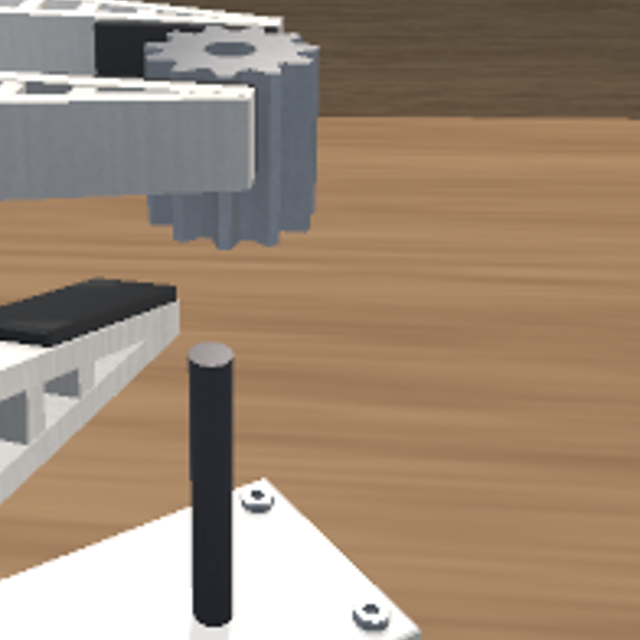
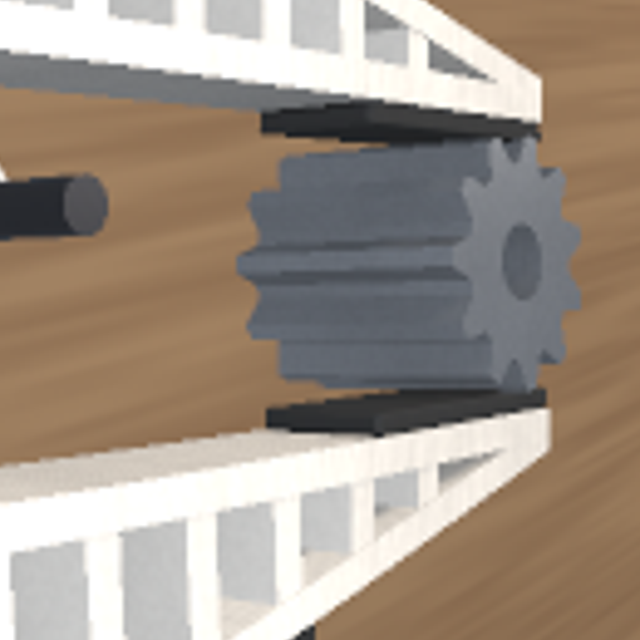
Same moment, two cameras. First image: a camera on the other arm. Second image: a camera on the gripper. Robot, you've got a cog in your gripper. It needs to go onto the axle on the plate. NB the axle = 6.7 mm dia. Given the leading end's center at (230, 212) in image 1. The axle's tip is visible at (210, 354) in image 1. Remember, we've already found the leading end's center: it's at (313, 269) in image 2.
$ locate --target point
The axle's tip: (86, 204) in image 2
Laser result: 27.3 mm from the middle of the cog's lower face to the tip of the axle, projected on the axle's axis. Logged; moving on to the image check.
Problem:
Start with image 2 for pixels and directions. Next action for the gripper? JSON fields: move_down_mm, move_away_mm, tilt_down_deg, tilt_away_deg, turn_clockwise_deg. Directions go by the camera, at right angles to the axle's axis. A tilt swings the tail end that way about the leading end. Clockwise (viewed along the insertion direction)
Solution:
{"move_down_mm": -7.7, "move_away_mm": -3.9, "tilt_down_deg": 0, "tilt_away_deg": 0, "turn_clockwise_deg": 0}
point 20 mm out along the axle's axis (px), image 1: (209, 233)
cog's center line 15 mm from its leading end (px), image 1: (230, 109)
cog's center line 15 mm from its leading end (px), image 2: (443, 265)
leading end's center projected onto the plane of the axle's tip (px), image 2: (115, 274)
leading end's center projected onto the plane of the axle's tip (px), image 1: (230, 385)
